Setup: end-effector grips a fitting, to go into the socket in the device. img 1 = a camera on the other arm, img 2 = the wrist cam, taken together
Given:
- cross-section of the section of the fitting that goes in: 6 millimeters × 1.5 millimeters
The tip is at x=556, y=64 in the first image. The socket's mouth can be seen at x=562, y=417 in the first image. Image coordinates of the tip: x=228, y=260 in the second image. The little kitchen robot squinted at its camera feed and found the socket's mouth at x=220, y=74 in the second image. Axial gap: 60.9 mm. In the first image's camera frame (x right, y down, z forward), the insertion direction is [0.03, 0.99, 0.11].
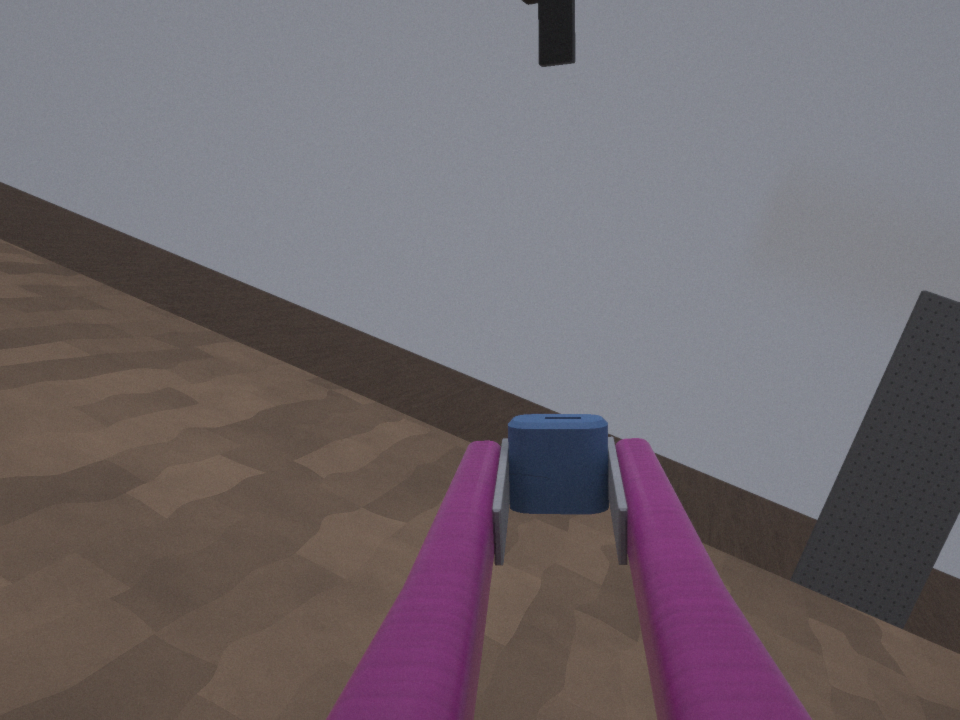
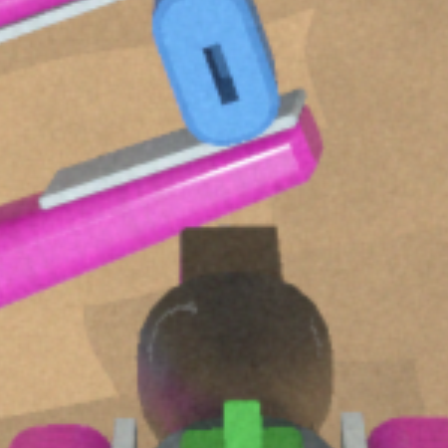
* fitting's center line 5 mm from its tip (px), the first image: x=556, y=33
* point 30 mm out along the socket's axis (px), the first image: x=560, y=247
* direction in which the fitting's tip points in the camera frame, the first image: [0.02, 0.99, 0.11]
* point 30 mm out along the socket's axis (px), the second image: x=224, y=154
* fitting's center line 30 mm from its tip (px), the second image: x=236, y=402
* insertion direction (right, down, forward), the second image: [0.07, -0.27, 0.96]
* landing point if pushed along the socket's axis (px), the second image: x=220, y=74
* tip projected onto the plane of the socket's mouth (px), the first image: x=562, y=417
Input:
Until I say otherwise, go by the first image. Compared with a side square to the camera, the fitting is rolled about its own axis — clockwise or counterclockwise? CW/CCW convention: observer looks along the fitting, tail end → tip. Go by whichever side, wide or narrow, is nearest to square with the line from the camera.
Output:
clockwise
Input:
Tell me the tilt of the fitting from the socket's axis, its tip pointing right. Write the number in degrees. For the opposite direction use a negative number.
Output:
-1
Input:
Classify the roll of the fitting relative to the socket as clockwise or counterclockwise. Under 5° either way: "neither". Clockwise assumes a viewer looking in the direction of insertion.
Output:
clockwise
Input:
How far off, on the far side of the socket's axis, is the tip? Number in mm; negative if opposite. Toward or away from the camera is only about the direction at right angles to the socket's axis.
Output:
0
